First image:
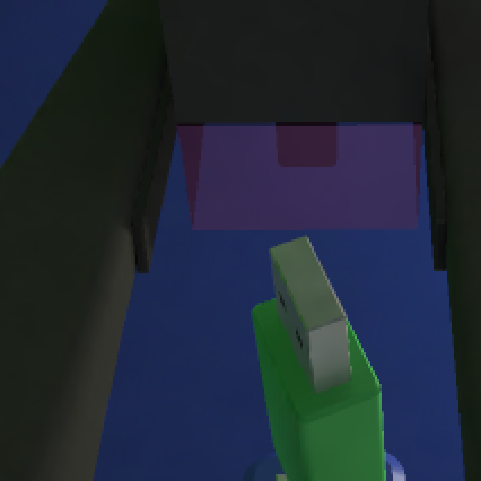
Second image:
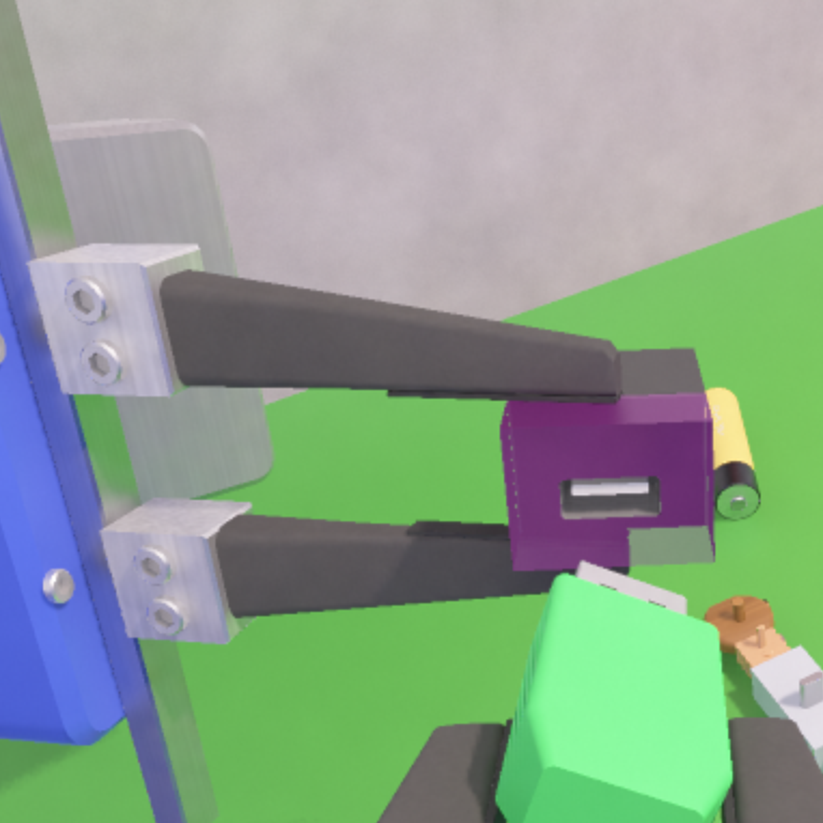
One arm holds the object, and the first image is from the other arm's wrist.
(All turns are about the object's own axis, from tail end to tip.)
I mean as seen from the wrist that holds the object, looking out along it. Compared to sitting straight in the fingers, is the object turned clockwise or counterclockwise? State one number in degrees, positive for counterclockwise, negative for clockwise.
-21
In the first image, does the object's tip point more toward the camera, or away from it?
Toward
